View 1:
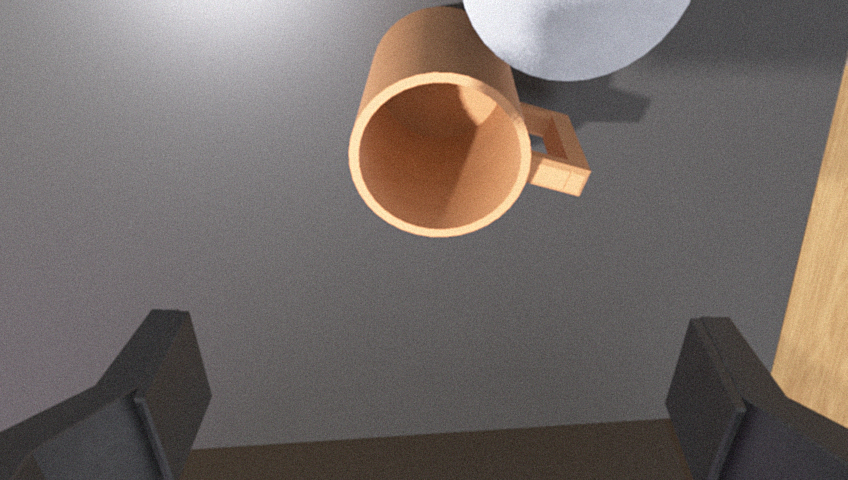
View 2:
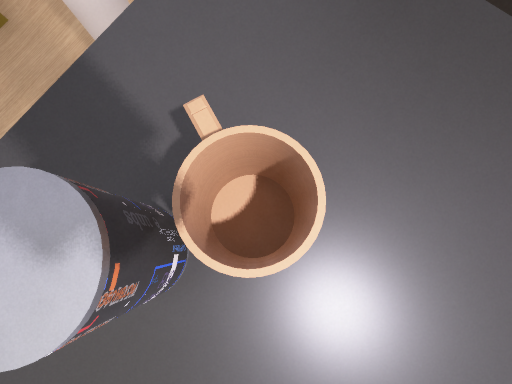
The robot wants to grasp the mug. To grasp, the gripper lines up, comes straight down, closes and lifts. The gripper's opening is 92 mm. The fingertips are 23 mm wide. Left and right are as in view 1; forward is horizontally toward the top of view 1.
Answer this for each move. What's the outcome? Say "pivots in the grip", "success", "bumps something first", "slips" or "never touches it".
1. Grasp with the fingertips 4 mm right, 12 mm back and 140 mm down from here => success
